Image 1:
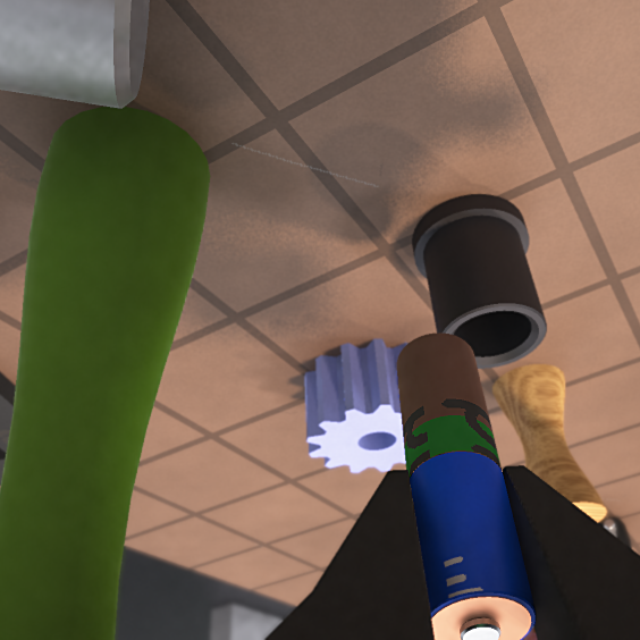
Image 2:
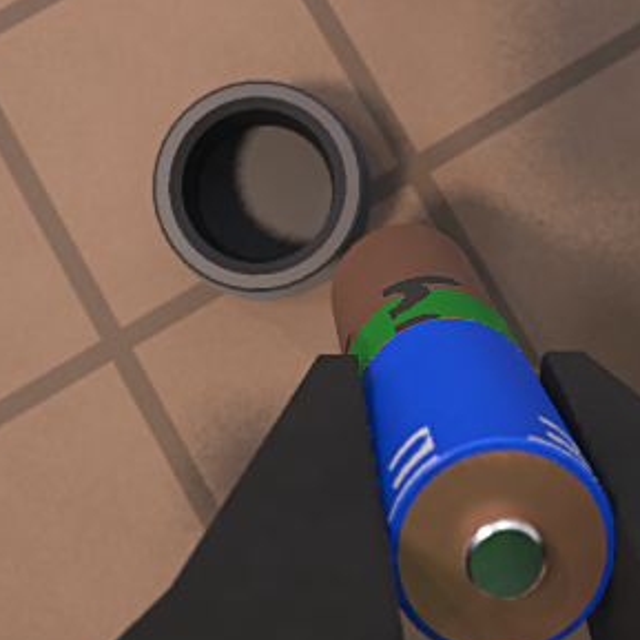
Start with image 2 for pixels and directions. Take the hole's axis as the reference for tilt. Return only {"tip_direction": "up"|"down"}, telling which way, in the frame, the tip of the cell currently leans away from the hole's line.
{"tip_direction": "up"}
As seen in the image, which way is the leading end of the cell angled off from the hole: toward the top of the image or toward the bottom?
top
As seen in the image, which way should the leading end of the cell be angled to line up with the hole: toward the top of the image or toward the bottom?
bottom
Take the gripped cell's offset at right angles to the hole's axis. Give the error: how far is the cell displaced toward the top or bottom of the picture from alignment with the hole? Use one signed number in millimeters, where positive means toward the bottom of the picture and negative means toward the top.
+11.1 mm
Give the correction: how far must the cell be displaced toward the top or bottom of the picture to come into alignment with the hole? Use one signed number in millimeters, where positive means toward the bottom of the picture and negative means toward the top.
-11.1 mm
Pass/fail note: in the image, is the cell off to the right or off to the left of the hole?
Off to the right
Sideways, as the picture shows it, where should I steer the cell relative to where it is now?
Further left
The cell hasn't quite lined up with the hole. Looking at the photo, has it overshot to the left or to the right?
It has overshot to the right.
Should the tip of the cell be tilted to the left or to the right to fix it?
The tip should be tilted to the right.
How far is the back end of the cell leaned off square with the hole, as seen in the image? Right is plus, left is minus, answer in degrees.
3°
